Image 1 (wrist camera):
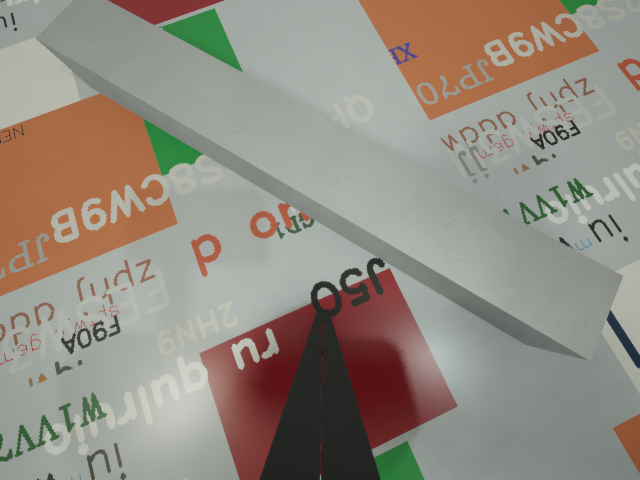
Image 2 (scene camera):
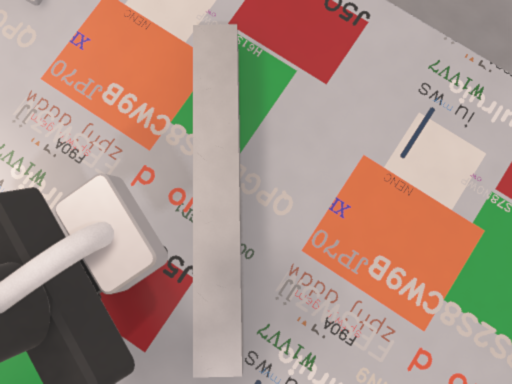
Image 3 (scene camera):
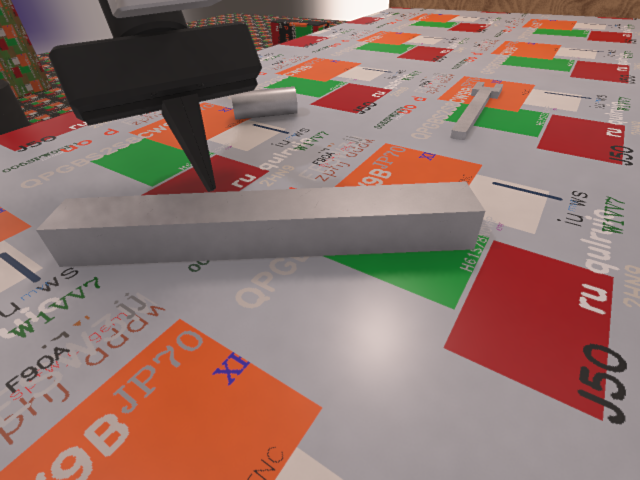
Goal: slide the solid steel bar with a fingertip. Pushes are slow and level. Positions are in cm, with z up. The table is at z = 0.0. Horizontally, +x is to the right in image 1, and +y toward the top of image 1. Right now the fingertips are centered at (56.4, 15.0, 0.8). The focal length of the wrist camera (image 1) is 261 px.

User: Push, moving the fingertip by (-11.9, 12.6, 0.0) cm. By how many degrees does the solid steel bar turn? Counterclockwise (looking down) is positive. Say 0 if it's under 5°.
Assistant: 0
